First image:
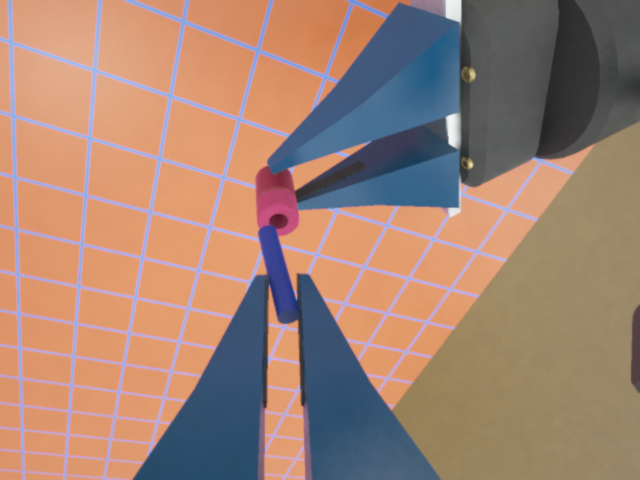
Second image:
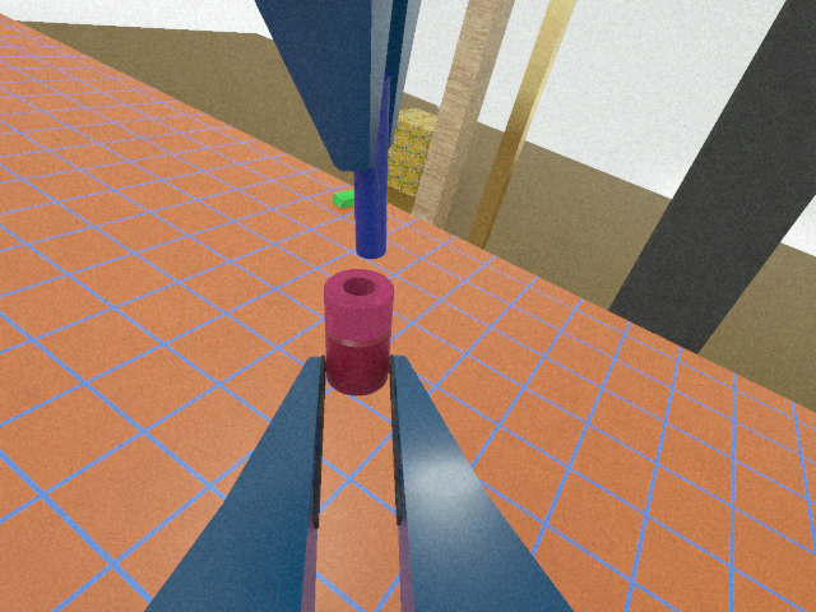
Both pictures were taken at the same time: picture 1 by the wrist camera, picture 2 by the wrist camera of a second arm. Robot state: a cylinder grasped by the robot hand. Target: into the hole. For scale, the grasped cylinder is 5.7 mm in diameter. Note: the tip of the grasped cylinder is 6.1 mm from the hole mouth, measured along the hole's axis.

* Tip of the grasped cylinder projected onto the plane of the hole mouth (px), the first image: (266, 219)
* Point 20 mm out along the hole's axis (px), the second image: (361, 186)
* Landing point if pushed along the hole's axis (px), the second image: (370, 277)
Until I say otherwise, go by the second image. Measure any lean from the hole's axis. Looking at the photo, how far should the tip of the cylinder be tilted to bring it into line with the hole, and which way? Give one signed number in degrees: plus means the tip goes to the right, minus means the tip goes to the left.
-2°
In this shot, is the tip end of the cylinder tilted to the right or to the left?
It's tilted to the right.
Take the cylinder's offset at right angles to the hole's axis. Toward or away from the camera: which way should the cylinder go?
Toward the camera
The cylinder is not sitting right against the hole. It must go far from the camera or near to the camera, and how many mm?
Near to the camera, by 3.3 mm.
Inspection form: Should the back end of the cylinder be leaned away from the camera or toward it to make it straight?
The back end should be leaned 7° away from the camera.
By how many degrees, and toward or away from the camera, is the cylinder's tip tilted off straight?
7 degrees, away from the camera.
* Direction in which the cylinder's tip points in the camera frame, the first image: [-0.26, -0.66, 0.70]
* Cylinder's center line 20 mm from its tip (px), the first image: (280, 282)
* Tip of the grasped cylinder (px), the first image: (267, 232)
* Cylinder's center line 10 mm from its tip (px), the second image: (370, 203)
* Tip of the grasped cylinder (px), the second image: (371, 250)
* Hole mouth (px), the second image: (359, 286)
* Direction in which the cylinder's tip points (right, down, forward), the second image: [-0.05, 0.74, 0.68]
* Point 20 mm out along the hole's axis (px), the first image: (283, 267)
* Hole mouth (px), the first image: (278, 221)
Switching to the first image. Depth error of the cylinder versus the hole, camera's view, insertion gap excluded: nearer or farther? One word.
nearer
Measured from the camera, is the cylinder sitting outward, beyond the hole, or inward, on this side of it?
Inward
